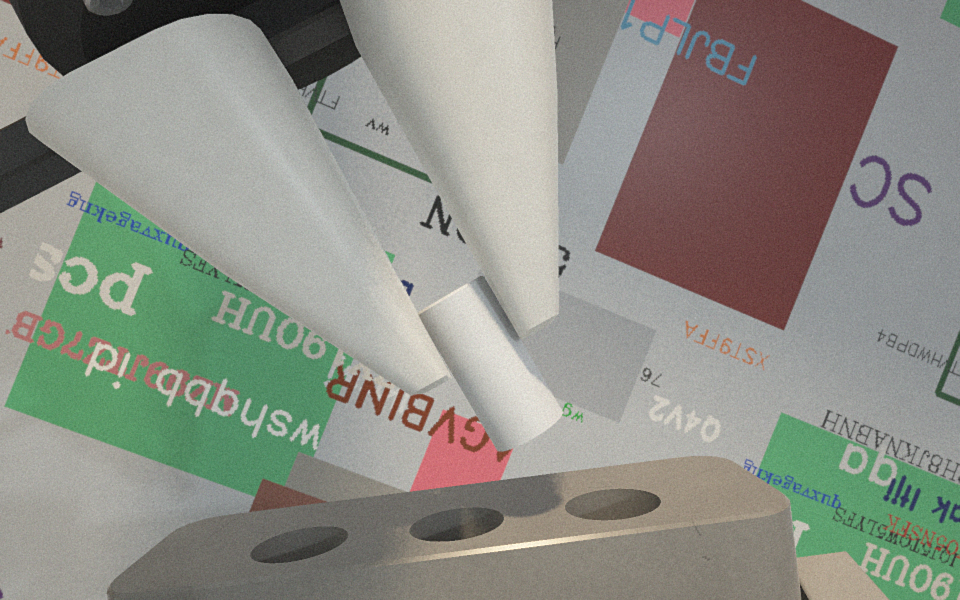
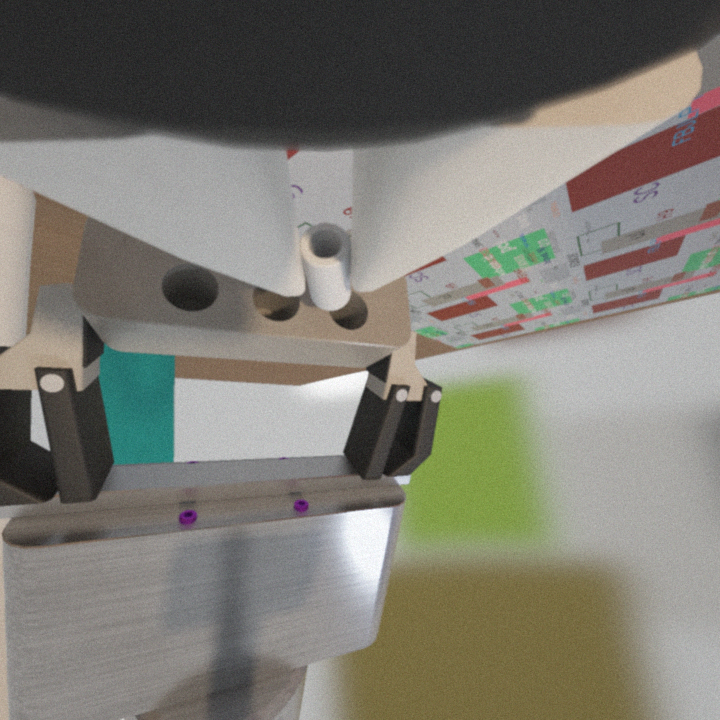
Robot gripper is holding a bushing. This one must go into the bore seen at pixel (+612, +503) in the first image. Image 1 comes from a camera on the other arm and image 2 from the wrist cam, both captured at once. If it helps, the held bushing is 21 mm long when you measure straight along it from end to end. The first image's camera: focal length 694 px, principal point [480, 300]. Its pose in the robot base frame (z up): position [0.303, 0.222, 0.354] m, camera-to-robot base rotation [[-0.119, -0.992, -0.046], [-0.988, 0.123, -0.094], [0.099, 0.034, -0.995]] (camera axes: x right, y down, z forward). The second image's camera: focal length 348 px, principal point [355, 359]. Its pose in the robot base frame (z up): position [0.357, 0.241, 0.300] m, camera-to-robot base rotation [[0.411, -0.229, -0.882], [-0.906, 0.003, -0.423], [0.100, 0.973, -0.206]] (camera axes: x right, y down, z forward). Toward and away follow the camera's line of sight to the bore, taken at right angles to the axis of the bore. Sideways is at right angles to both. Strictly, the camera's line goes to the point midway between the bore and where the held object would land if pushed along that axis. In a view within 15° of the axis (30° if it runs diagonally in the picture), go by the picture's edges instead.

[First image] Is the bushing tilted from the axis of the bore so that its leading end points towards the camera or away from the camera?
away
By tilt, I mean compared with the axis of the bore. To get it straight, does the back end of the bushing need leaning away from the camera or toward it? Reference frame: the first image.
Away from the camera
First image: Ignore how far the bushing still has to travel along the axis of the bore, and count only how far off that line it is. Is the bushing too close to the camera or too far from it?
Too close
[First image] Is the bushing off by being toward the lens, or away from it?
Toward the lens, 2.5 mm.
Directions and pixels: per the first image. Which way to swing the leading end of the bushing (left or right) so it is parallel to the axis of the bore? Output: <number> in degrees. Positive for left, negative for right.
23
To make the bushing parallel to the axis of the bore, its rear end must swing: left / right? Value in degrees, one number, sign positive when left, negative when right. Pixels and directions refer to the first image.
-23
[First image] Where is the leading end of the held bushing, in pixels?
[529, 430]
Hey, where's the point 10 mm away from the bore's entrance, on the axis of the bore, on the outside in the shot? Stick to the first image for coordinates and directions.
[603, 429]
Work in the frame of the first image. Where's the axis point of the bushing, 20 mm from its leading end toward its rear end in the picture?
[453, 299]
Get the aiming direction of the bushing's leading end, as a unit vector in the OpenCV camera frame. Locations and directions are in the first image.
[0.50, 0.86, 0.02]
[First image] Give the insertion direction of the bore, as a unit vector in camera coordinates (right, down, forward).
[0.12, 0.99, 0.02]
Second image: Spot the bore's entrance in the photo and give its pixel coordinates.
[348, 309]
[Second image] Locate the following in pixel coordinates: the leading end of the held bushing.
[330, 292]
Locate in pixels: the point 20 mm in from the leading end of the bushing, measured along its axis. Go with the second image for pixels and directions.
[325, 246]
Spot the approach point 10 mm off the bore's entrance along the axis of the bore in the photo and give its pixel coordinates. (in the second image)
[363, 295]
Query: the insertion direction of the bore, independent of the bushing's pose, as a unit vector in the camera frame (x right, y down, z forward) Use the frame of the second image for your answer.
[-0.41, 0.26, 0.88]
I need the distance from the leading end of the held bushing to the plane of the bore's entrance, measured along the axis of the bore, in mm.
11.5 mm
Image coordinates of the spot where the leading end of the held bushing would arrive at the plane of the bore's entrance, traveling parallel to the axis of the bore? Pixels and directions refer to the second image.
[316, 309]
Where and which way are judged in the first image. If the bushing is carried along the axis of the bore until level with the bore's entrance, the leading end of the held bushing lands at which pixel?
[540, 516]
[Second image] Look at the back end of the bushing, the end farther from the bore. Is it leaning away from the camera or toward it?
Toward it
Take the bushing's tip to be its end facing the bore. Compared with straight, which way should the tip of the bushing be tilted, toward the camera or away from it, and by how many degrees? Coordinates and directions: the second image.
Toward the camera, 15°
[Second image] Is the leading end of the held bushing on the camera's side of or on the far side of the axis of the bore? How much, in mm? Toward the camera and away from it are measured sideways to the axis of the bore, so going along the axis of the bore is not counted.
camera's side, 7.4 mm
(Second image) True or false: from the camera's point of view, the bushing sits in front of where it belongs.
True
